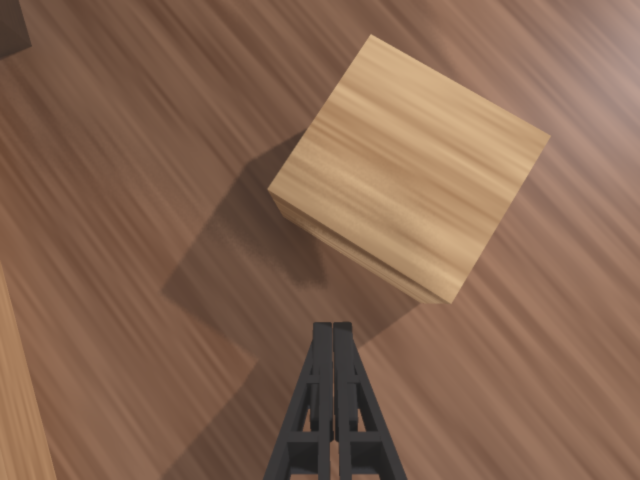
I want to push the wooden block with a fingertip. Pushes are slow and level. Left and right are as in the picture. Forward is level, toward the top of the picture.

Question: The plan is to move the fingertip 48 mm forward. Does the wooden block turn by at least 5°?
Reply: Yes.

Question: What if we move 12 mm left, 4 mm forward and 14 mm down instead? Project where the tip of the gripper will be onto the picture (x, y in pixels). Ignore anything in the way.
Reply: [297, 317]

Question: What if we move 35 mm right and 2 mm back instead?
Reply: [444, 341]
